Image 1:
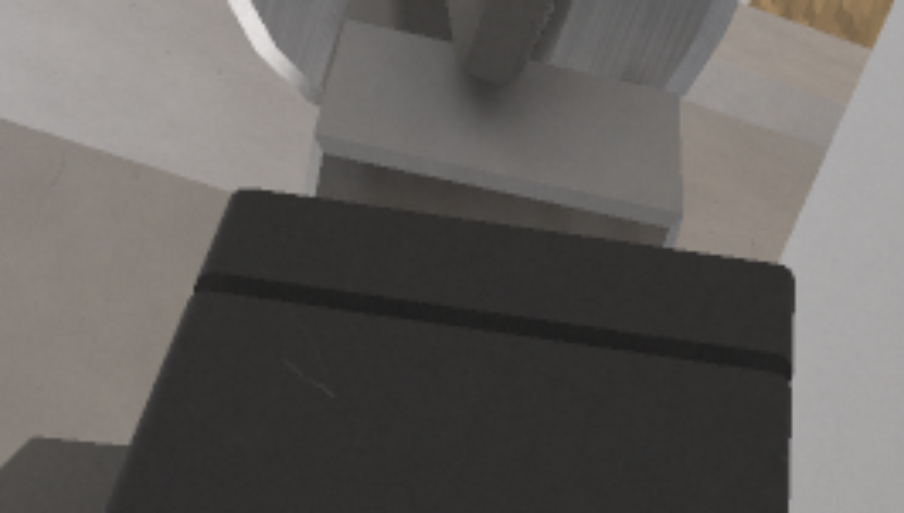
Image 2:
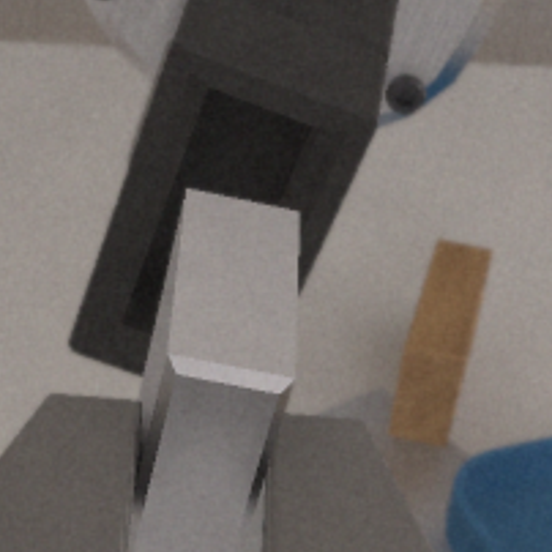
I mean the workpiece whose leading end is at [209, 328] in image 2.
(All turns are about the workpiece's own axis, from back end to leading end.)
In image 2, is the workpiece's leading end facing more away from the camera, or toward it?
Away
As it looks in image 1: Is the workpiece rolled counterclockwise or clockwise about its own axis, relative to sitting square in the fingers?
Counterclockwise
